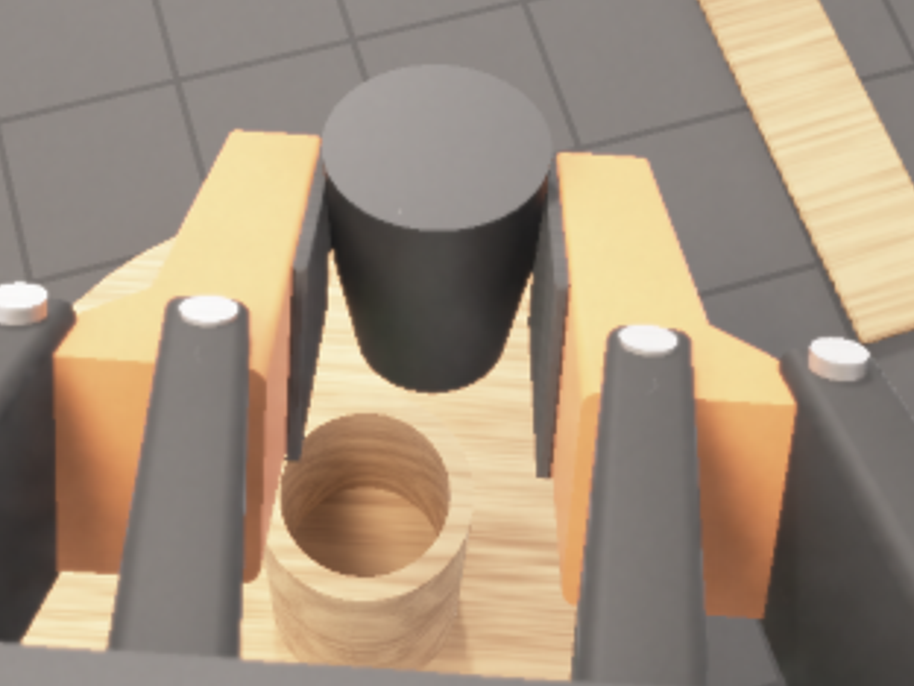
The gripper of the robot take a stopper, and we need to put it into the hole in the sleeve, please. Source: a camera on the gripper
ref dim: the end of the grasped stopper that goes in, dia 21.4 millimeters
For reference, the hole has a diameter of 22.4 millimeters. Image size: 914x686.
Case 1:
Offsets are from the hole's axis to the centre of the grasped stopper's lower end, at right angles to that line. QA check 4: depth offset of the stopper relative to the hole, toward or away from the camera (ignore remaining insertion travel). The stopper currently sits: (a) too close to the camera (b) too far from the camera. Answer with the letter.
b

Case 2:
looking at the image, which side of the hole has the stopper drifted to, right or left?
right

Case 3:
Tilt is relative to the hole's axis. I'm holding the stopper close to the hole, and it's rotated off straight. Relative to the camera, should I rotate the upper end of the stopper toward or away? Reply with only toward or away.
toward

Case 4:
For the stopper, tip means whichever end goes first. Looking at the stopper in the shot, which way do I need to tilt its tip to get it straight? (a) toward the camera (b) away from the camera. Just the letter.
b
